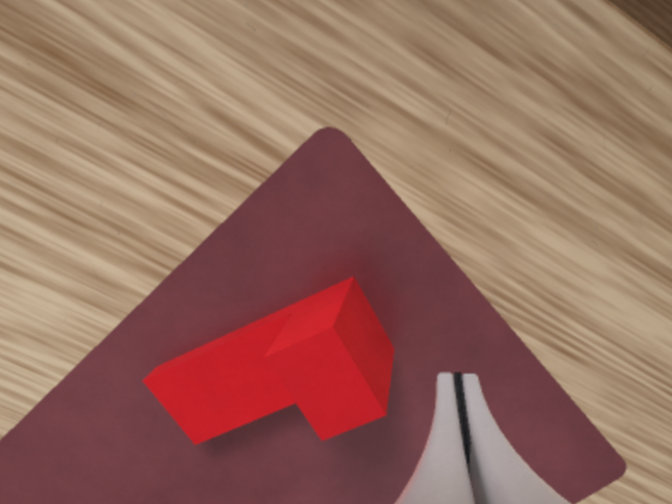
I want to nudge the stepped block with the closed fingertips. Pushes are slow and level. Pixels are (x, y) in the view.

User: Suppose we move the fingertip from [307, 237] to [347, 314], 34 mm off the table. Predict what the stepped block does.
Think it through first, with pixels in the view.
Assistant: In the view, it goes mostly down.
The center of mass is at [297, 362]. Projected to the push's height, it's at [290, 376].
The push's line passes right of the center of mass.
Pushing down, right of the center of mass, turns it clockwise.
Answer: It slides, and turns clockwise by about 10° (seen from above).
